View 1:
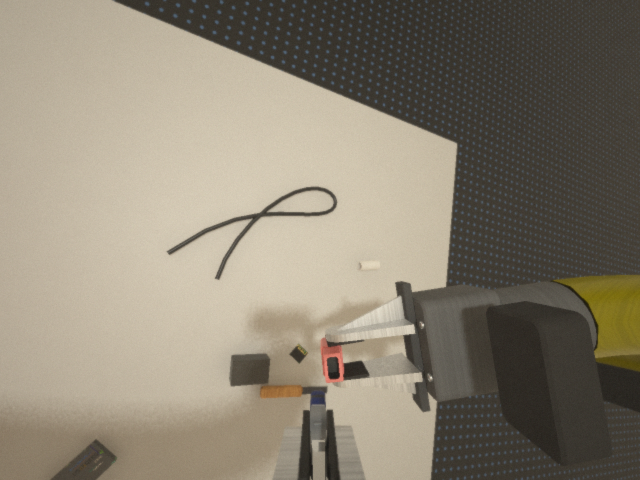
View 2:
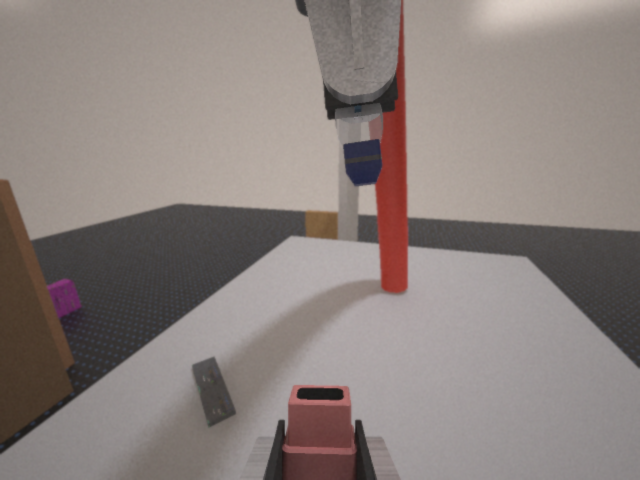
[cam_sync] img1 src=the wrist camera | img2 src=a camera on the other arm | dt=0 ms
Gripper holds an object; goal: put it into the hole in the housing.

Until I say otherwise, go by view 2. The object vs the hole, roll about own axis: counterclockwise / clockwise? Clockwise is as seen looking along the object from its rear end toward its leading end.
Clockwise

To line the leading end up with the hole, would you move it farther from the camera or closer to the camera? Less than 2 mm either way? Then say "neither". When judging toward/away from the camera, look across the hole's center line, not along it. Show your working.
View 2: leading end at [365, 184], hole at [320, 393]
View 1: leading end at [317, 399], hole at [333, 368]
Let g be the gap along the axis, d the offset away from view 2's camera, and s the offset to the right in view 2
s ≈ 14.4 mm
In view 2 it looks 61.7 mm out along the axis: 0.9 g + 0.43 d - 0.04 s = 61.7
In view 1 it looks -7.7 mm across the axis (right is positive): -1.0 d + 0.07 s = -7.7
Solving: g = 65.0 mm, d = 8.7 mm
Answer: Closer

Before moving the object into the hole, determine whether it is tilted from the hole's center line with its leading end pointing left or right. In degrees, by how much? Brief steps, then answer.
Leading end at [365, 184]
20 mm back along its center line: [359, 126]
If it were straight, that would be at [364, 126]
The difference has a component of 5.9 px left
At about 2.97 px/mm, that's 5.9 / 2.97 = 2.0 mm
Its rear end leans asin(2.0 / 20) = 6° that way, so its leading end points right
Answer: 6° right

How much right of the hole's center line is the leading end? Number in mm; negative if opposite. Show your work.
Leading end at [365, 184], hole at [320, 393]
Gap along the axis ≈ 65.0 mm
Pushed straight in, it lands at [366, 382]
Its miss has a component of 46.4 px right
Scale that way ≈ 3.23 px/mm
Offset = 46.4 / 3.23 = 14.4 mm
Answer: 14.4
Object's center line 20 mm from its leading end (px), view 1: [318, 436]
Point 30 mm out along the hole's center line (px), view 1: [336, 391]
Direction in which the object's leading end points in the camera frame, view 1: [-0.02, -0.05, 1.00]
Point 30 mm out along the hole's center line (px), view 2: [320, 292]
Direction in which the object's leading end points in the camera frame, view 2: [0.10, 0.99, -0.05]
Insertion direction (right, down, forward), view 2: [0.00, 1.00, -0.05]
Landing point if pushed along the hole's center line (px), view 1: [318, 345]
